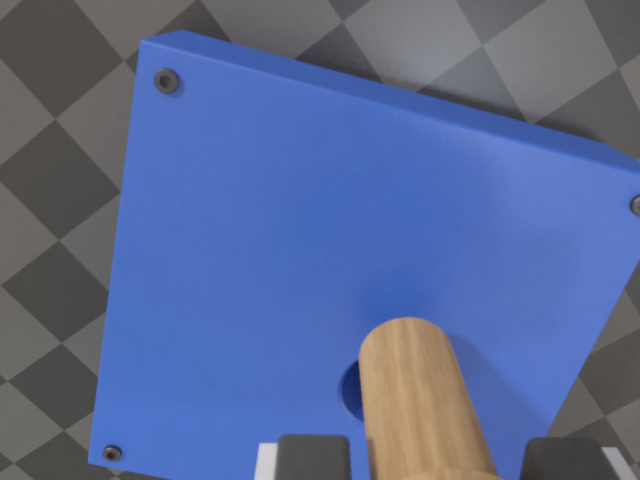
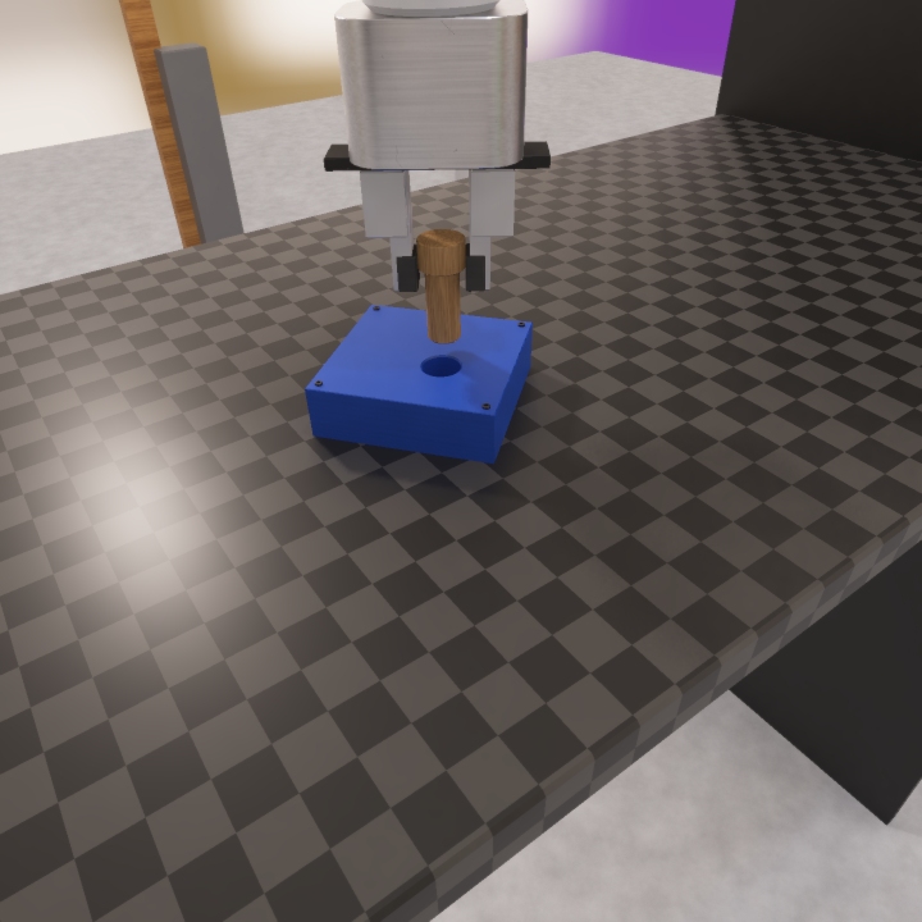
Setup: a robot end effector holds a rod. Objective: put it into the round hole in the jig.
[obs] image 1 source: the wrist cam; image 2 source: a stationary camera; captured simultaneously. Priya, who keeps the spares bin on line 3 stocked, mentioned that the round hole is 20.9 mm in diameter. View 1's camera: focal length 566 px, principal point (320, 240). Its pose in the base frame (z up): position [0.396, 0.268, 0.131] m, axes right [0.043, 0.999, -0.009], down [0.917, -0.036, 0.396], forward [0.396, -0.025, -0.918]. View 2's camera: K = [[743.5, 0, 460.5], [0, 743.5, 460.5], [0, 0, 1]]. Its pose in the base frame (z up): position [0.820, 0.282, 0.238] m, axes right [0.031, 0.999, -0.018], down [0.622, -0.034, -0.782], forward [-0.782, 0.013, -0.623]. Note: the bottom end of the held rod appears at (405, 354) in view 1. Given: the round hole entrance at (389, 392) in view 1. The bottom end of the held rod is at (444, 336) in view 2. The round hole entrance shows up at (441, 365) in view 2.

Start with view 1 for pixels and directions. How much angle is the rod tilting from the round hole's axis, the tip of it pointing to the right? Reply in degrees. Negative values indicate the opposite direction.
0

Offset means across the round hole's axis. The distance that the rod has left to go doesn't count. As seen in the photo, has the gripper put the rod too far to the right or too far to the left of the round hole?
It has put it too far to the right.

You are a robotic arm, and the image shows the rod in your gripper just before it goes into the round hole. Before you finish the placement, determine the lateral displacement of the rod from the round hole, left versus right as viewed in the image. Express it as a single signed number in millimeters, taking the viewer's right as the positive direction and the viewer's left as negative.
+4.7 mm

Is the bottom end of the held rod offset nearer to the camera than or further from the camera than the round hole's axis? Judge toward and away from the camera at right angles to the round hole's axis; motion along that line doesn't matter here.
nearer

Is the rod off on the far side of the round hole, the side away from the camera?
No
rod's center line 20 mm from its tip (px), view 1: (421, 426)
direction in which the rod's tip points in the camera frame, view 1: [0.01, -0.40, 0.92]
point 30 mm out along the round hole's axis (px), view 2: (439, 314)
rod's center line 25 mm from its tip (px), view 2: (442, 294)
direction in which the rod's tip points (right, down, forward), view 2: [0.02, 0.78, 0.62]
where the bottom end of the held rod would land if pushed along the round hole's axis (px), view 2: (444, 350)
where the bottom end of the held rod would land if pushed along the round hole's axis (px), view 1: (399, 330)

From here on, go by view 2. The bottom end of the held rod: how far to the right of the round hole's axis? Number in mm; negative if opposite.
2.2
